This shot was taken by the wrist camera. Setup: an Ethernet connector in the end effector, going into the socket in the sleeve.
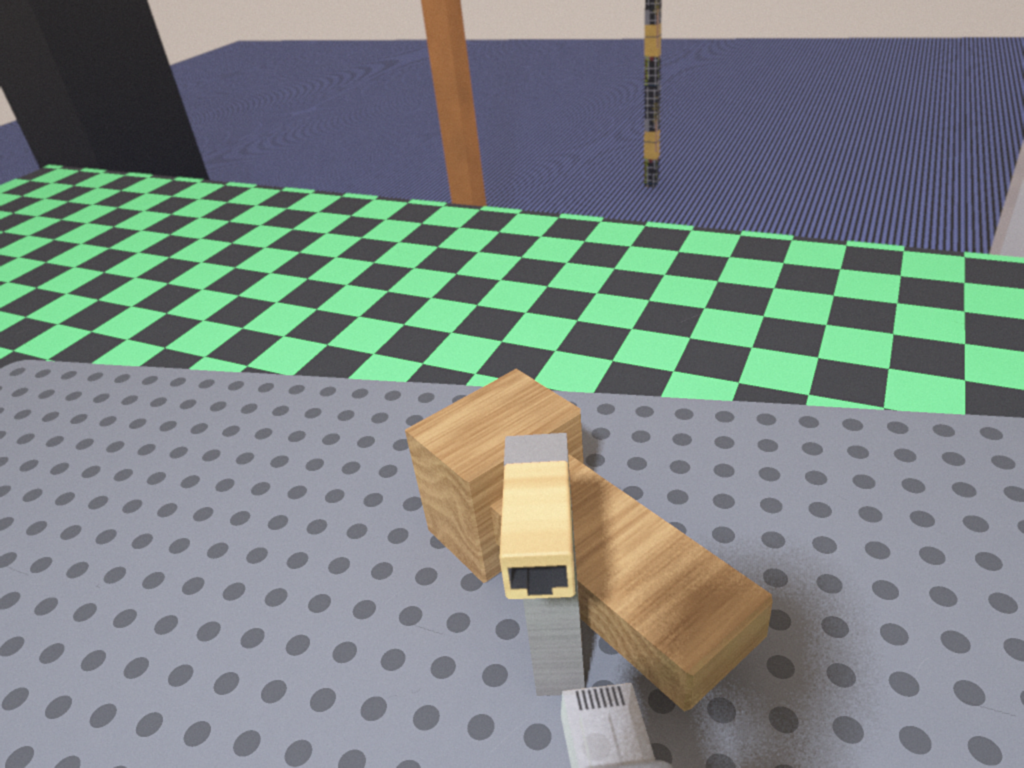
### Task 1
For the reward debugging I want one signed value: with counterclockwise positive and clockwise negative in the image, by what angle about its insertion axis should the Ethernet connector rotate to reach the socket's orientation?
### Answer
6°
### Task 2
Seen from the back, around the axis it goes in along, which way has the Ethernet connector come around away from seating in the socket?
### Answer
Clockwise
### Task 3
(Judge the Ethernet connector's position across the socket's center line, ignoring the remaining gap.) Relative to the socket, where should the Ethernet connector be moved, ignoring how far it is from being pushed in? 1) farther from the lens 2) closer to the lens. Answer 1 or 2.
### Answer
1
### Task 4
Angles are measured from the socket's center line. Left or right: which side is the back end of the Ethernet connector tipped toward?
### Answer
Right
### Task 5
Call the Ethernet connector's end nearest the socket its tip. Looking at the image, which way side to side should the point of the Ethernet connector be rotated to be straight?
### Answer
Right
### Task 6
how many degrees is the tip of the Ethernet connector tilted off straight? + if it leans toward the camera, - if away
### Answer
-3°
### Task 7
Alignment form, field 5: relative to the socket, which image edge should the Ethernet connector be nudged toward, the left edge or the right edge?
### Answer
Left edge
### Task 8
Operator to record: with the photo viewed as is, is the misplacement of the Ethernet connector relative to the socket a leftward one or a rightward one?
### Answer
Rightward
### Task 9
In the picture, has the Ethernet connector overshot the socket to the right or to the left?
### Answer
It has overshot to the right.
